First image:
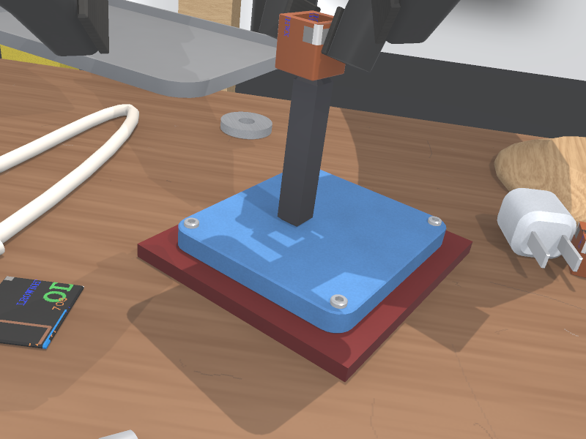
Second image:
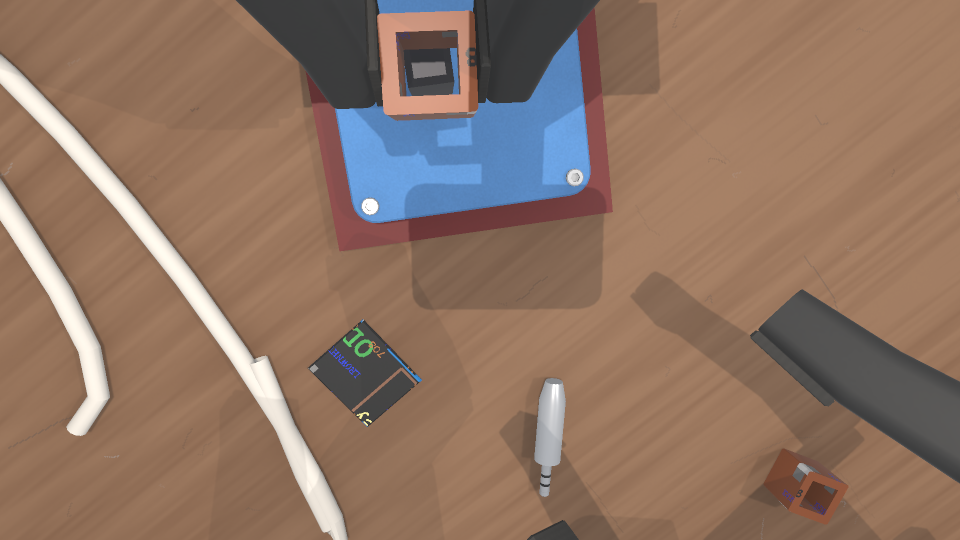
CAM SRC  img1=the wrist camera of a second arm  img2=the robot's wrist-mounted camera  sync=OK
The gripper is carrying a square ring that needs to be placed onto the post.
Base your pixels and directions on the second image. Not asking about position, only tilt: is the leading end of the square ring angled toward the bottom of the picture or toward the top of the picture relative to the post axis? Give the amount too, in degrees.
0°
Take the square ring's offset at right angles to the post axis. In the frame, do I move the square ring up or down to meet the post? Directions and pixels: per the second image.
up
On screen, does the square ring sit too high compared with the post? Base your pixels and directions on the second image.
No
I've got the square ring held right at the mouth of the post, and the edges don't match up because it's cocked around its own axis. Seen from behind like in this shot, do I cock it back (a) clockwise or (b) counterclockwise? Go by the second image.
b
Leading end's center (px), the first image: x=309, y=70
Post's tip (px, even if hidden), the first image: x=314, y=75
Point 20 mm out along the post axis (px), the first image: x=322, y=13
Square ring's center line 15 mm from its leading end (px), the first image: x=315, y=23
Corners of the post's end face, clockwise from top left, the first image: x=300, y=74, x=311, y=71, x=328, y=76, x=316, y=80
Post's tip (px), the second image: x=427, y=59
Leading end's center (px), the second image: x=431, y=76
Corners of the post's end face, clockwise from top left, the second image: x=408, y=44, x=441, y=39, x=446, y=74, x=413, y=78
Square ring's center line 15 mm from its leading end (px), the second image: x=428, y=65
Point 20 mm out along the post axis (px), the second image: x=424, y=39
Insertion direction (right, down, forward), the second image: [-0.07, -0.20, 0.98]
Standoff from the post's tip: 0.0023 m
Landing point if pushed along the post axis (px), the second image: x=432, y=78
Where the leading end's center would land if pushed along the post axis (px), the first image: x=308, y=77
